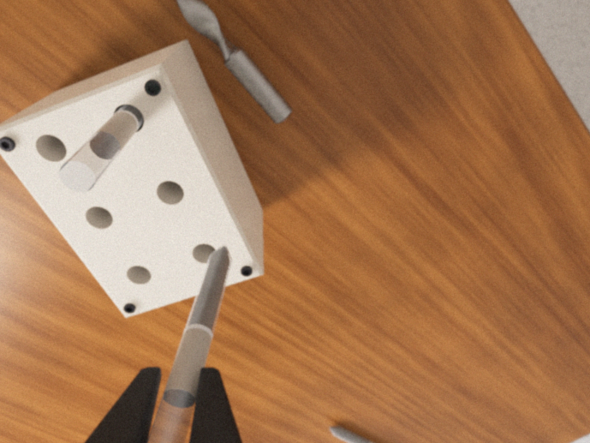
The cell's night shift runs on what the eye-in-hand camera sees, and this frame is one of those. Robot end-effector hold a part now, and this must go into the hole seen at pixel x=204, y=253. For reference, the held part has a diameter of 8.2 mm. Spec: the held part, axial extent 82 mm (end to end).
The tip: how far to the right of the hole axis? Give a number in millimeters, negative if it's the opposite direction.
7.1
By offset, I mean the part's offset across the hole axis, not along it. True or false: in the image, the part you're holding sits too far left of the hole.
False
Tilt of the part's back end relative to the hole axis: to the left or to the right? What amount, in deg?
6 degrees left
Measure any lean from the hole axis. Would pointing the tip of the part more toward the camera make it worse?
Yes
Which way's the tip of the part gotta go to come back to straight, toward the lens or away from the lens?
Away
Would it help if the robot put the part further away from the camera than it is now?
Yes
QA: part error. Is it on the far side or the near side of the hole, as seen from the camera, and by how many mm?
Near side, 11.3 mm
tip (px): [224, 246]
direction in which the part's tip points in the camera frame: [0.06, -0.57, 0.82]
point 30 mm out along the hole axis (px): [194, 305]
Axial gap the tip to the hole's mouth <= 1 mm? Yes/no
no
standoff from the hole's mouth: 9.2 mm
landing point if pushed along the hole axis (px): [226, 233]
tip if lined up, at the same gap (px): [201, 267]
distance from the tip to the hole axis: 13.3 mm
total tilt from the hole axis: 8 degrees
